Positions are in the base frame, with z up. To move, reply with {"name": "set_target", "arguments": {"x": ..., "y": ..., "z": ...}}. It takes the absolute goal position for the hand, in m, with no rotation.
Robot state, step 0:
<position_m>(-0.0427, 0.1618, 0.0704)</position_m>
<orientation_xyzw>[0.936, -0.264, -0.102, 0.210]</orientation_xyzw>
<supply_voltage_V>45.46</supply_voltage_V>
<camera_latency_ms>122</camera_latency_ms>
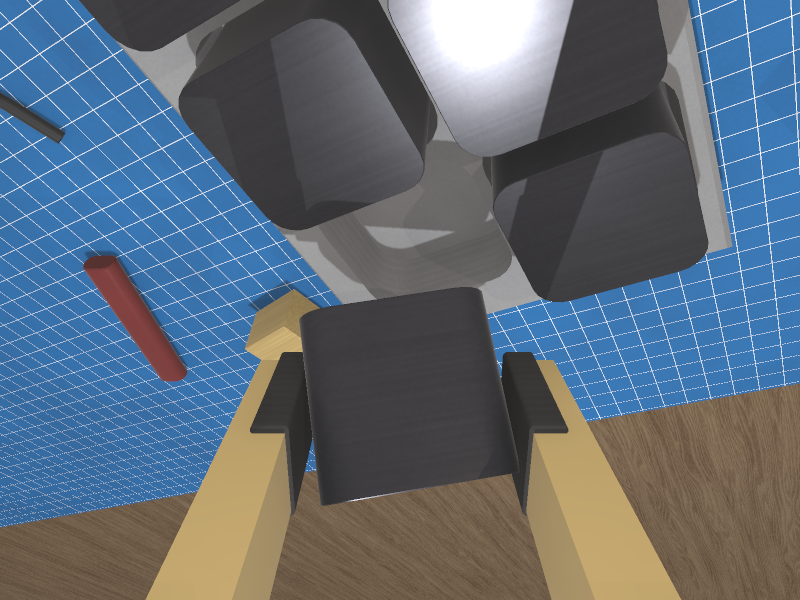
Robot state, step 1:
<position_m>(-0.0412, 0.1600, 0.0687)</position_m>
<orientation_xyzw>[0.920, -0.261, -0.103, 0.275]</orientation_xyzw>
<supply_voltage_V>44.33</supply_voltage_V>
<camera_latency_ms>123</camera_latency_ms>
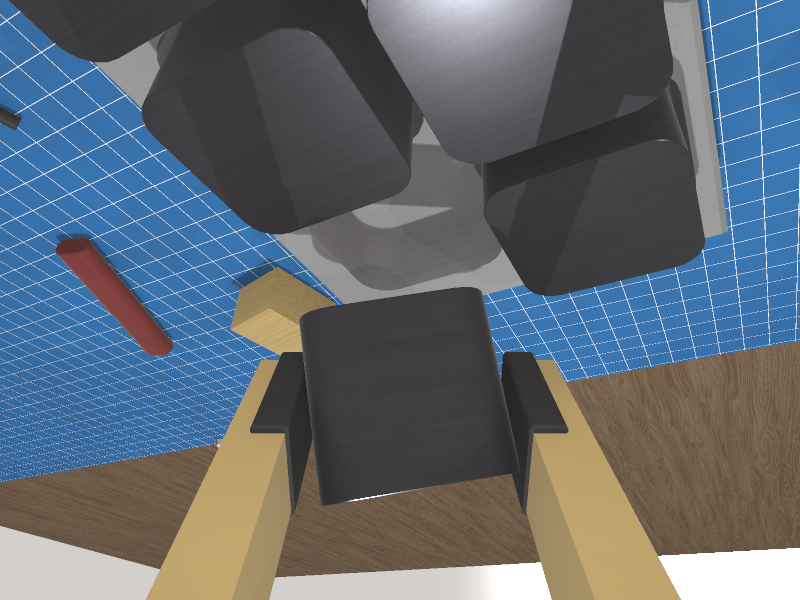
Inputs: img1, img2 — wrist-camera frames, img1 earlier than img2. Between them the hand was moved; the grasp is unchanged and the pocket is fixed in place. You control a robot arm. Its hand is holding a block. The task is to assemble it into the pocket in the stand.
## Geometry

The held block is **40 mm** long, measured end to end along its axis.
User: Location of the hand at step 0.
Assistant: (-0.0427, 0.1618, 0.0704)
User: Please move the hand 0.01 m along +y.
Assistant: {"name": "set_target", "arguments": {"x": -0.0412, "y": 0.1700, "z": 0.0687}}
